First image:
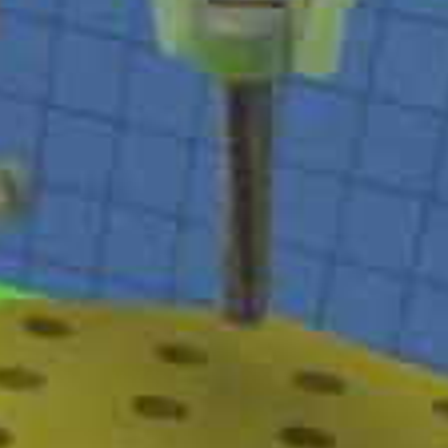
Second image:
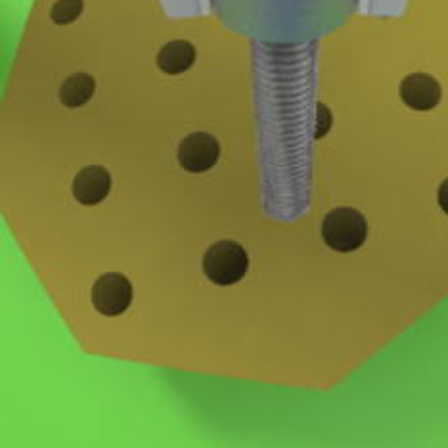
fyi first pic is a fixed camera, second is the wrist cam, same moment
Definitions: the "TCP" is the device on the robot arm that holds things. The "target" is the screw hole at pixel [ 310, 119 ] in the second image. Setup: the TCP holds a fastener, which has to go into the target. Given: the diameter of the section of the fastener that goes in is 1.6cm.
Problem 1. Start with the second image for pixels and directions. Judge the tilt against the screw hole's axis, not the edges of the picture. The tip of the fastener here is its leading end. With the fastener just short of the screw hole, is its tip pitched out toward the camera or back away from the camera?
Out toward the camera

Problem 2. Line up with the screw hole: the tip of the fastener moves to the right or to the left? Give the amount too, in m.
Right, 0.013 m

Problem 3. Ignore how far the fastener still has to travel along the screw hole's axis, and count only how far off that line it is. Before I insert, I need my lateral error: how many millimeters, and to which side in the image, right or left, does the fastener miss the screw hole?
13 mm, left

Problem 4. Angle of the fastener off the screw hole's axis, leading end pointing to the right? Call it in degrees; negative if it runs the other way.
-6

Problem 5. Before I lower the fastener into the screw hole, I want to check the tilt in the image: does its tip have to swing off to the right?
Yes

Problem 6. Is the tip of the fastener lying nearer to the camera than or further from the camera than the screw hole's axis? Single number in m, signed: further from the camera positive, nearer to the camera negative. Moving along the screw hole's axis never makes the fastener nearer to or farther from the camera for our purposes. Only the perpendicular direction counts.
-0.036

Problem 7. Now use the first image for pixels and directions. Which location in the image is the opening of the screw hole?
[160, 408]

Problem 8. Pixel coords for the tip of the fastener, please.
[244, 315]

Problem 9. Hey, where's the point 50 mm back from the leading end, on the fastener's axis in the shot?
[245, 166]

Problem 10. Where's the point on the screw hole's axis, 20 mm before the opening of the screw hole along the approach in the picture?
[171, 344]

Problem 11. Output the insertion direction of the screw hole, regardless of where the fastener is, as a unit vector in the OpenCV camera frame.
[-0.13, 0.86, 0.49]

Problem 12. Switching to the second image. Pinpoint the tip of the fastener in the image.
[285, 201]

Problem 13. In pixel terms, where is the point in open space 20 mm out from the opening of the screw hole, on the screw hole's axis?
[308, 96]

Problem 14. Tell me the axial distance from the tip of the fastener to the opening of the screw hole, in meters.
0.020 m

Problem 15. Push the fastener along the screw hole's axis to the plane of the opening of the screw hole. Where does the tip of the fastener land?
[290, 217]

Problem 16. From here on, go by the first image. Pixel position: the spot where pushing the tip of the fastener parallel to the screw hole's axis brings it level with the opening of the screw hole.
[232, 376]
